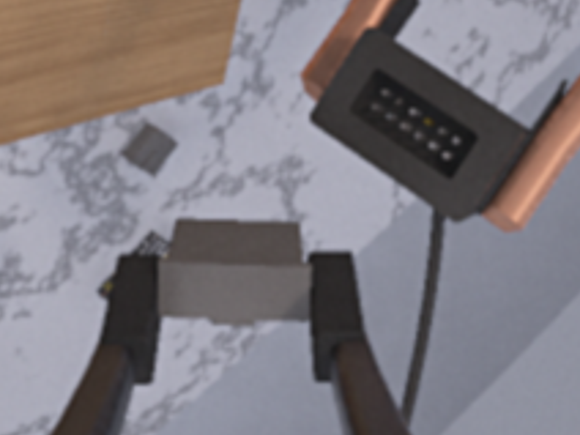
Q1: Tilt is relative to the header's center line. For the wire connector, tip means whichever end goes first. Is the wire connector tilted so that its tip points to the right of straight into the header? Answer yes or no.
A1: no
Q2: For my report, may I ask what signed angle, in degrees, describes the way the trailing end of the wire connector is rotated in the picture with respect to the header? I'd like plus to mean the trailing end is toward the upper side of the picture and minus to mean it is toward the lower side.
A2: -17°
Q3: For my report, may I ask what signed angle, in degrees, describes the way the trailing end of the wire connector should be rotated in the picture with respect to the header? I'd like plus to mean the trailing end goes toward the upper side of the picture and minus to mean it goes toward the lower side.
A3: +17°
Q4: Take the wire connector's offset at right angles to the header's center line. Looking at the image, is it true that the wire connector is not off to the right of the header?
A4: Yes
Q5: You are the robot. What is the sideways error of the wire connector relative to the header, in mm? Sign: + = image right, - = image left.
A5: -28.0 mm
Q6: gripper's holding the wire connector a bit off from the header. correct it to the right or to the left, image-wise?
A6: to the right
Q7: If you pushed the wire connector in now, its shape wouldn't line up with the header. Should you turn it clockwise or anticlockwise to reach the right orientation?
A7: Turn it clockwise.
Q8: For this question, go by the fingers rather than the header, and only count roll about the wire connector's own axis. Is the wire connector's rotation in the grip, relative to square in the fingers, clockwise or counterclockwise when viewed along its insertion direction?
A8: Clockwise
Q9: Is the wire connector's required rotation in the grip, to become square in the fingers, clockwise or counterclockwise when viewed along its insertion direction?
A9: Counterclockwise
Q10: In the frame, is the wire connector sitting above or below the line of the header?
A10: Below
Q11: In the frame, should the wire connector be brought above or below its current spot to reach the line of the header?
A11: Above
